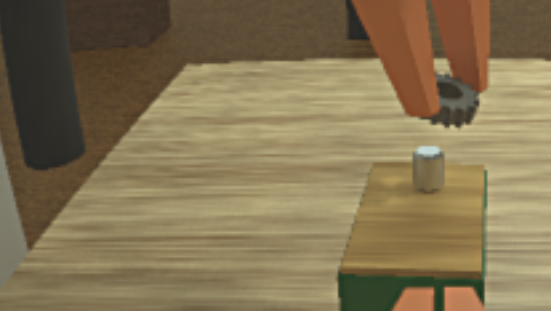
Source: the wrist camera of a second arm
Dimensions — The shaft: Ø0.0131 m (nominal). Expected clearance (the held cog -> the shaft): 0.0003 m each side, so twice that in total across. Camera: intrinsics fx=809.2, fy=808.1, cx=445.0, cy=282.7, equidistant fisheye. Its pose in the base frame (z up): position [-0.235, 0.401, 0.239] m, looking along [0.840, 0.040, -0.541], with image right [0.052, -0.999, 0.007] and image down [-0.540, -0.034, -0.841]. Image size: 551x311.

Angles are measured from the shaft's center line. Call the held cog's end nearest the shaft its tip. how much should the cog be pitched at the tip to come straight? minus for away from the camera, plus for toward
+12°

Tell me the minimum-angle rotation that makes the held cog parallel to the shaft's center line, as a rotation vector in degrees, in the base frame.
[-16, 11, 0]

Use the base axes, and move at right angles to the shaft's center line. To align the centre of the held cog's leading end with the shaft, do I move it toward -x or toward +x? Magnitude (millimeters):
Unclear from this view: somewhere between 17.0 mm -x and 5.0 mm -x. I'd look again from closer, or from another side.

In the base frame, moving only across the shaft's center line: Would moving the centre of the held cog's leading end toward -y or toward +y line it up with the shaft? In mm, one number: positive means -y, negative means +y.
-4.7

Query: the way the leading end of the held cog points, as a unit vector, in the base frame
[0.19, 0.27, -0.95]

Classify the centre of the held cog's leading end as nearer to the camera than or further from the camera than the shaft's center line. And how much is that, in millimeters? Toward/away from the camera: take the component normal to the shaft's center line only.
Unclear from this view: probably between 2.0 mm further and 14.0 mm further. I'd look again from closer, or from another side.

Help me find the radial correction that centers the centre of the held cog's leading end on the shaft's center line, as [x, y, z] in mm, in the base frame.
[-6.4, 4.7, 0.0]
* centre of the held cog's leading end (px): (440, 108)
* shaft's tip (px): (428, 150)
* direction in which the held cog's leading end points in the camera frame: [-0.26, 0.68, 0.68]
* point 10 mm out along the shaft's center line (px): (428, 128)
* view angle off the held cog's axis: 59°
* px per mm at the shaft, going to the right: 2.4
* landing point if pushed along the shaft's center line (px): (440, 144)
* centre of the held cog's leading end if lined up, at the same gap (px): (428, 113)
